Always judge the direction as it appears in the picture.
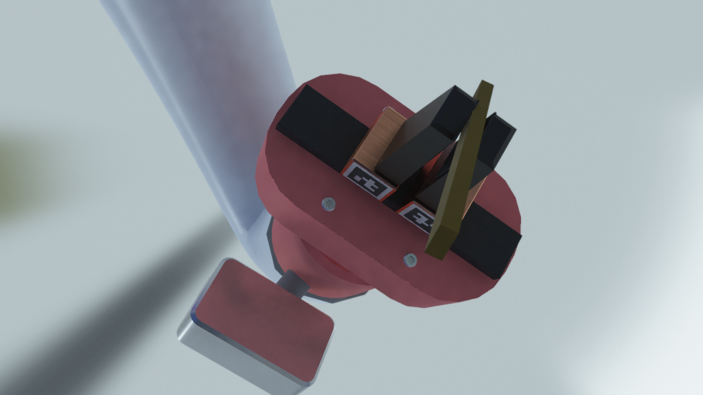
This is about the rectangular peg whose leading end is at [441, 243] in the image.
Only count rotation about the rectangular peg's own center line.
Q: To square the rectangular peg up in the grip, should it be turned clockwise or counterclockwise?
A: Clockwise

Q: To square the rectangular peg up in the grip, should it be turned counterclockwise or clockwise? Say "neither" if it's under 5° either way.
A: Clockwise
